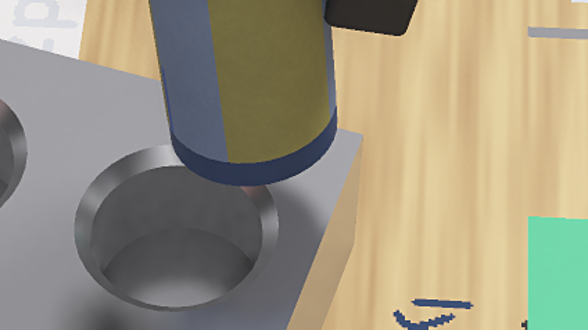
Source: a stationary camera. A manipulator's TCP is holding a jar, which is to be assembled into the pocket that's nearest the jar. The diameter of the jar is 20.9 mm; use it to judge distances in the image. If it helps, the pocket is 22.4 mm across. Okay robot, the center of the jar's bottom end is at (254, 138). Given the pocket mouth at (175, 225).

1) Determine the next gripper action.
Tilt the jar's upper end 5° right and 9° toward the camera, pivoting on its bottom. Move the jar 10.2 mm left and 5.4 mm toward the camera. Then push it straight in.

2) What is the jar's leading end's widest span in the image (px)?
134

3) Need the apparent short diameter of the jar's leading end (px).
93

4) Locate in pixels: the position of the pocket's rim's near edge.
(176, 298)

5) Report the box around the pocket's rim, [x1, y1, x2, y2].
[89, 156, 262, 298]

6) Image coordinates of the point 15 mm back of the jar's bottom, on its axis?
(244, 47)

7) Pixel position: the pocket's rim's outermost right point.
(262, 223)

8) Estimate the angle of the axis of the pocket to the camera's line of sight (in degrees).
35

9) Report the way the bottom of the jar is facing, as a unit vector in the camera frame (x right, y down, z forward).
[0.14, 0.63, 0.77]

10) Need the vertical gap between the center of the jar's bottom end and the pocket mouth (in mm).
10.9

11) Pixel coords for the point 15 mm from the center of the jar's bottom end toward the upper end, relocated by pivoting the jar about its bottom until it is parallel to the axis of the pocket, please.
(255, 60)

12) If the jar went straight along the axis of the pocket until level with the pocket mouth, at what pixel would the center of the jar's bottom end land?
(254, 190)

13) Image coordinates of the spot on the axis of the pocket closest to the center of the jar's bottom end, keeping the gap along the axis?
(173, 174)
